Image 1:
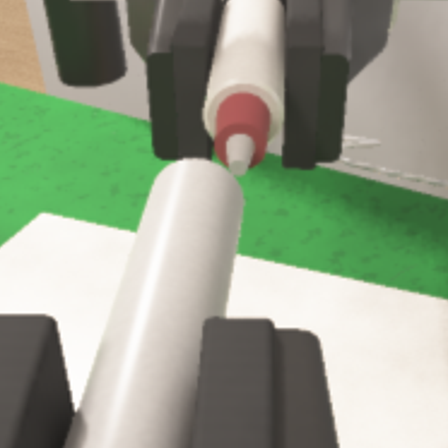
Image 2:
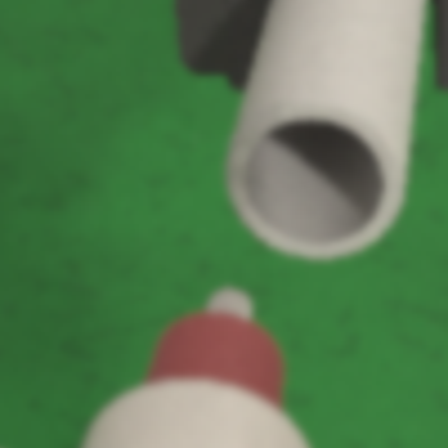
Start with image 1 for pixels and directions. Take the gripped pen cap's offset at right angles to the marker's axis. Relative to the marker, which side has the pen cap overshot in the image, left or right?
Left
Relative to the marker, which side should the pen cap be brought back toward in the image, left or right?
Right
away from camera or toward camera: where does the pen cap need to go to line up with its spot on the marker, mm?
away from camera, 1.3 mm
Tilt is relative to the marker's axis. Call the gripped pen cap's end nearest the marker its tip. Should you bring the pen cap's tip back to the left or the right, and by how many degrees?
The left, 2°
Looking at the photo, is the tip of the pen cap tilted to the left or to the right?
To the right.
